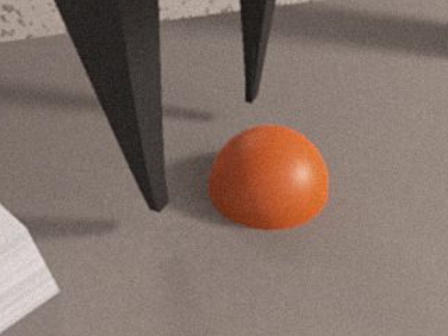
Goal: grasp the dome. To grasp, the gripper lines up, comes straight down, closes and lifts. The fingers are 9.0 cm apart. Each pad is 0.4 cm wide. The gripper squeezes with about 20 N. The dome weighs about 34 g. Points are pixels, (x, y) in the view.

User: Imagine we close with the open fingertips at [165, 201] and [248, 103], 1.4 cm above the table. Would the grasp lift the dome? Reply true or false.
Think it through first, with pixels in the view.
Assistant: Way in: clear.
Between the pads: nothing. They close 0.4 cm to the side of it.
Answer: false
